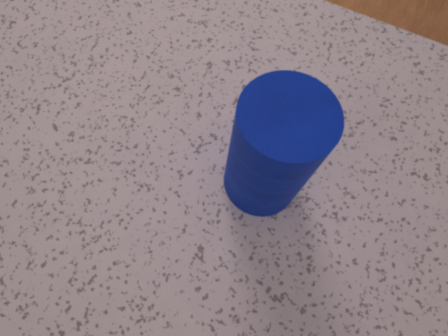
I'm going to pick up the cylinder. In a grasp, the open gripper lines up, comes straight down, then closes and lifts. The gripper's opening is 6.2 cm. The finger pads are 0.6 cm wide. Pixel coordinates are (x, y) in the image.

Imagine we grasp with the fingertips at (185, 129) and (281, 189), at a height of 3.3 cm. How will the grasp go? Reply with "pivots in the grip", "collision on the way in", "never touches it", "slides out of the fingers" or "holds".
collision on the way in
